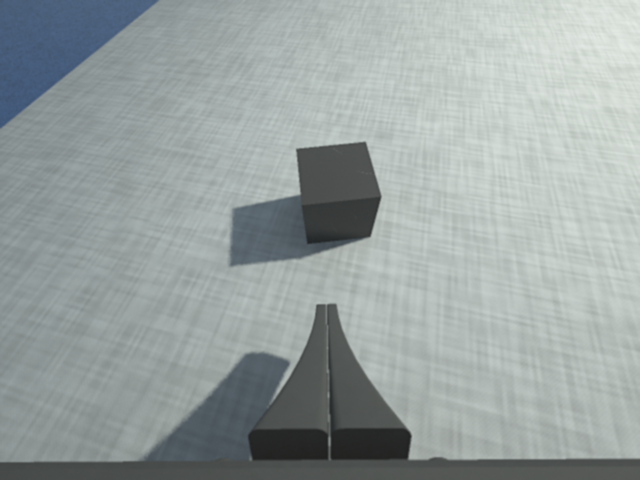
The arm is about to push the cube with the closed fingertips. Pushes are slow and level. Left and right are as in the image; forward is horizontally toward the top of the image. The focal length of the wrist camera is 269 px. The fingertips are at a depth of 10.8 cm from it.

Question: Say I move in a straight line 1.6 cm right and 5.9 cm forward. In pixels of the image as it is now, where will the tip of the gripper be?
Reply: (356, 199)

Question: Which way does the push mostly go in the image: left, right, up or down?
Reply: up

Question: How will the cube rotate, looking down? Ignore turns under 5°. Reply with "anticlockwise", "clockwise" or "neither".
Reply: anticlockwise
